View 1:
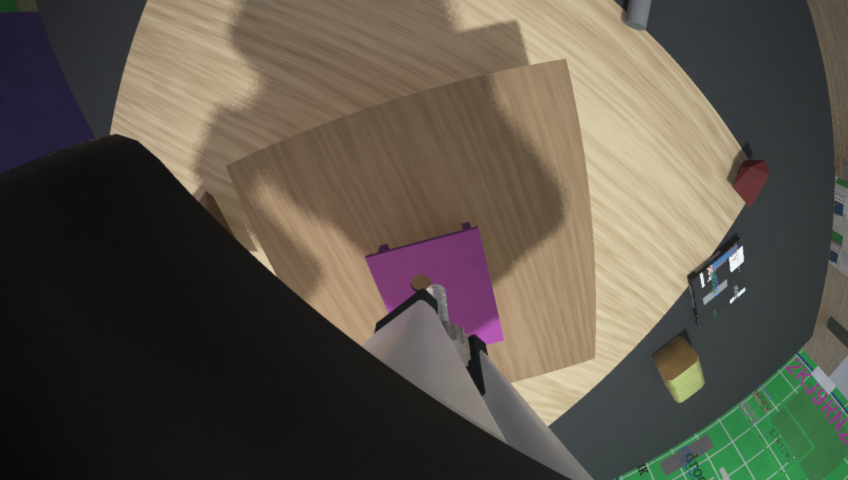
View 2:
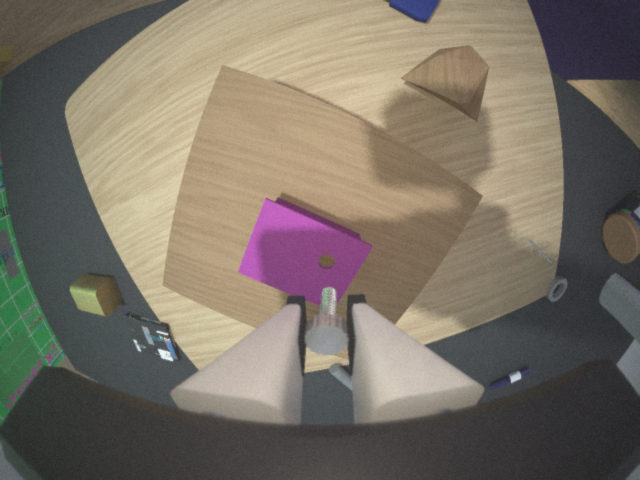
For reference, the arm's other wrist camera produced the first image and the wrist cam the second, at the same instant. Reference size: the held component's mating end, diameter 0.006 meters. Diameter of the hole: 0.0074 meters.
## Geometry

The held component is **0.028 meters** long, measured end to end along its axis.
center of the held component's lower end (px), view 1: (435, 291)
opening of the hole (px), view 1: (421, 283)
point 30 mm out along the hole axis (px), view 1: (419, 342)
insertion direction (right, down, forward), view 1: [0.01, -0.42, 0.91]
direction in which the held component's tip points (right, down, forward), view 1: [-0.01, -0.45, 0.89]
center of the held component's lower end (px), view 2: (329, 292)
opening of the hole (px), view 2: (326, 261)
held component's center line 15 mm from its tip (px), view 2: (327, 316)
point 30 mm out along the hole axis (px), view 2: (326, 304)
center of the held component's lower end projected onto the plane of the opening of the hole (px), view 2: (328, 275)
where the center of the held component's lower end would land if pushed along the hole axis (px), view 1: (434, 269)

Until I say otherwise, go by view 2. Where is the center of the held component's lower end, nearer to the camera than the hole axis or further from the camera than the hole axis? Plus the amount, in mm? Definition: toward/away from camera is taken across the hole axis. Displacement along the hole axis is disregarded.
7.1 mm further

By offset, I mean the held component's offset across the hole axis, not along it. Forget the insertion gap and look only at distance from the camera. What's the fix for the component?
Move it toward the camera.

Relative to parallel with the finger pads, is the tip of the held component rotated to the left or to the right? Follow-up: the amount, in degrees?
3 degrees right

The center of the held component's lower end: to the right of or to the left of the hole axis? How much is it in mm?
0.9 mm right

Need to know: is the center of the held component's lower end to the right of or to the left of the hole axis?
right

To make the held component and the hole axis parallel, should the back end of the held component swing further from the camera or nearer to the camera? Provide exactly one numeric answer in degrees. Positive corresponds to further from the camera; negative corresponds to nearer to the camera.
1

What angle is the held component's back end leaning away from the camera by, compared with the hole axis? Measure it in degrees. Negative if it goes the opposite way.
-1

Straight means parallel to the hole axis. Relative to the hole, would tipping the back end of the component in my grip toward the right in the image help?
Yes
